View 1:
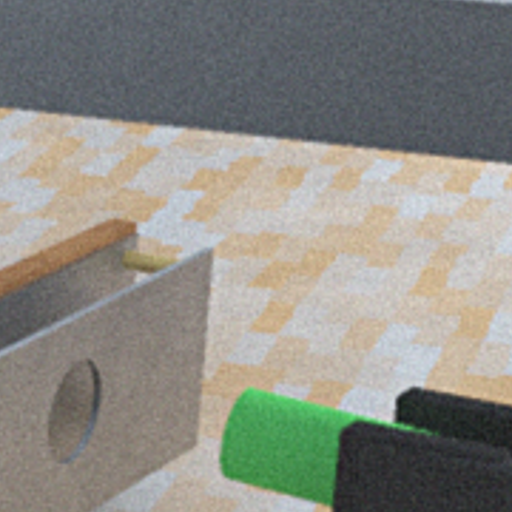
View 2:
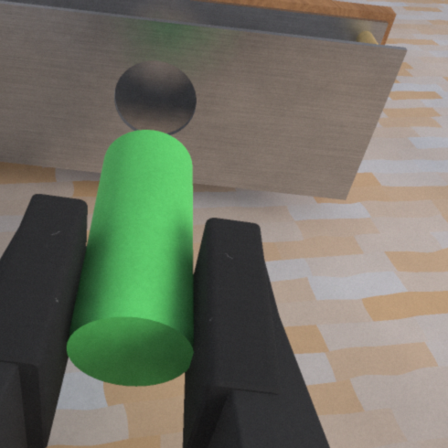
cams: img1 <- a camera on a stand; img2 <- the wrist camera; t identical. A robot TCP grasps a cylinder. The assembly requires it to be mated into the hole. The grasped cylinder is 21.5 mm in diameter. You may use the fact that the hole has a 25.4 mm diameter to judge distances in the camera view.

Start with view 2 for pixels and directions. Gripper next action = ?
Swing the cylinder's rear end 3° to the left and 2° toward the viewer, pivoting on its tip. Move the cylinder 4 mm away from the viewer. Then guide it straight in.
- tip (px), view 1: x=239, y=433
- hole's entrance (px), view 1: x=75, y=411
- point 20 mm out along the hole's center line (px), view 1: x=151, y=430
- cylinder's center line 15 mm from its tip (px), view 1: x=301, y=449
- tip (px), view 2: x=148, y=168
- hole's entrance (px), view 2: x=155, y=101
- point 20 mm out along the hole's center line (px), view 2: x=148, y=135
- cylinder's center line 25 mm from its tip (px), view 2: x=141, y=241
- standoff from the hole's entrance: 41 mm
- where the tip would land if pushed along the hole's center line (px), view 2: x=161, y=90
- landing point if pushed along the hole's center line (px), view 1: x=79, y=395

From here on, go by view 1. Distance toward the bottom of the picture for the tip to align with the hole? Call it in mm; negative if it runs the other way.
+4
